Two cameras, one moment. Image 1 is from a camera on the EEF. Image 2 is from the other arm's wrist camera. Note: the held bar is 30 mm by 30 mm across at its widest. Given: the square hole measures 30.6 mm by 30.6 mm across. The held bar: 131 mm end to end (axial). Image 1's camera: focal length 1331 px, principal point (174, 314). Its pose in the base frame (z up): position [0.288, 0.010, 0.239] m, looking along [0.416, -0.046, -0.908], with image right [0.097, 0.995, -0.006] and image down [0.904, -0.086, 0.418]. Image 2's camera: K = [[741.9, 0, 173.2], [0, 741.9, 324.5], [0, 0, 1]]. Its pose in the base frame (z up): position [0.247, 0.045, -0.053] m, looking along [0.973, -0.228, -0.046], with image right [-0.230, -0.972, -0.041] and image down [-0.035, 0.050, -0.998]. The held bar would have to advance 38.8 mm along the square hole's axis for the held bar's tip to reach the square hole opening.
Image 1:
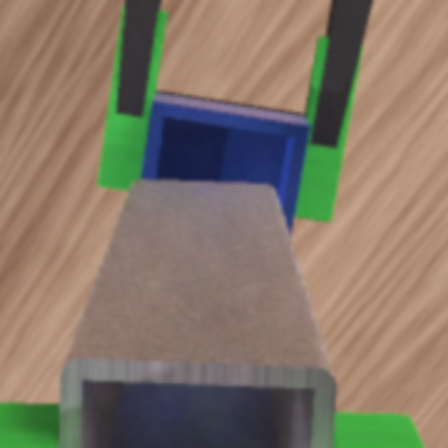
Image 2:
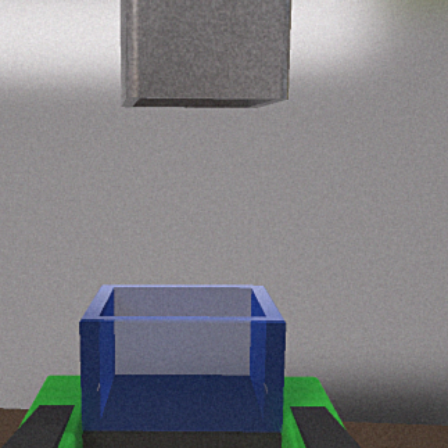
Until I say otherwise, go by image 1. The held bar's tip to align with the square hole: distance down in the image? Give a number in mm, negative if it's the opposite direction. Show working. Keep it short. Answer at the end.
Leading end at (200, 254), square hole at (218, 192)
Gap along the axis ≈ 38.8 mm
Pushed straight in, it lands at (201, 220)
Its miss has a component of 28.8 px down in the image
Scale that way ≈ 4.23 px/mm
Offset = 28.8 / 4.23 = 6.8 mm
Answer: -6.8
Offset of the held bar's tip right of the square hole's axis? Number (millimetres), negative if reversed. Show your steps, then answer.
Leading end at (200, 254), square hole at (218, 192)
Gap along the axis ≈ 38.8 mm
Pushed straight in, it lands at (201, 220)
Its miss has a component of 17.4 px left
Scale that way ≈ 4.28 px/mm
Offset = 17.4 / 4.28 = 4.1 mm
Answer: -4.1
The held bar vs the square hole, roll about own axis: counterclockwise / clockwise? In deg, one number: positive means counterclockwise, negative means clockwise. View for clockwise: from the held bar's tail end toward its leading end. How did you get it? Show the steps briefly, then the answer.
Across its leading end, its midline runs from (127, 251) to (273, 256)
Matched to the square hole, that would run from (128, 242) to (272, 265)
So it's rolled about 7° counterclockwise
Answer: 7
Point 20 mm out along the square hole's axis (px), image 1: (219, 206)
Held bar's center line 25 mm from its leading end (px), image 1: (199, 280)
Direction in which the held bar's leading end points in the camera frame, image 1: [0.02, -0.24, 0.97]
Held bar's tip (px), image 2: (198, 103)
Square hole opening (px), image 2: (182, 300)
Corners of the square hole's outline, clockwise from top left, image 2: (114, 286), (251, 287), (266, 316), (98, 316)
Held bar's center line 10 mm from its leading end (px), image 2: (199, 50)
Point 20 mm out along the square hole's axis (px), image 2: (183, 200)
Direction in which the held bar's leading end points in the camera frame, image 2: [0.00, 0.97, 0.22]
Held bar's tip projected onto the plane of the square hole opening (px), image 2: (196, 293)
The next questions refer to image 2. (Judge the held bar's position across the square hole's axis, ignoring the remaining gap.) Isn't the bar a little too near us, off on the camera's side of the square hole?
No
